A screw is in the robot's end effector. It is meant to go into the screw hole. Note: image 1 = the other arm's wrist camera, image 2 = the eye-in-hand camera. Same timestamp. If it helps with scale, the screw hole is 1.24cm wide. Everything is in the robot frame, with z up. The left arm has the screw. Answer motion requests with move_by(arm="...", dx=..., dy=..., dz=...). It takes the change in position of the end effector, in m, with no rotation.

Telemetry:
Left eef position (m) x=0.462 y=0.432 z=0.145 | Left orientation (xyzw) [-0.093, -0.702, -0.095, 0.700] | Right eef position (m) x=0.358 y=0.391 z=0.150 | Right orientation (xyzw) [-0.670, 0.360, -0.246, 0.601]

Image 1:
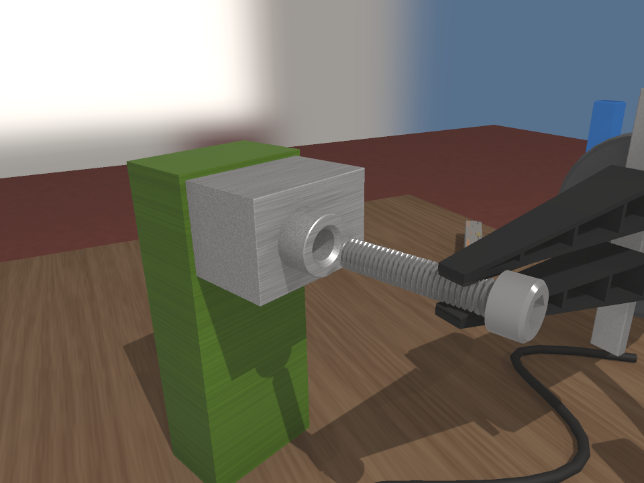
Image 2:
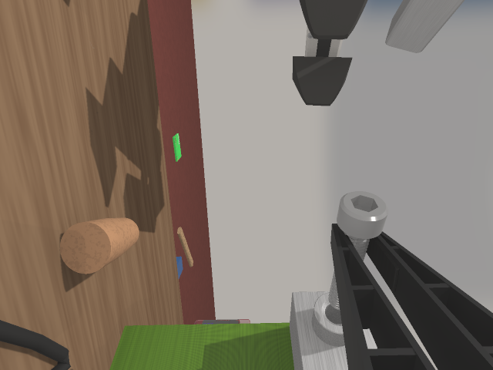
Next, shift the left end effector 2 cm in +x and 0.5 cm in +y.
move_by(arm="left", dx=0.020, dy=0.005, dz=0.000)
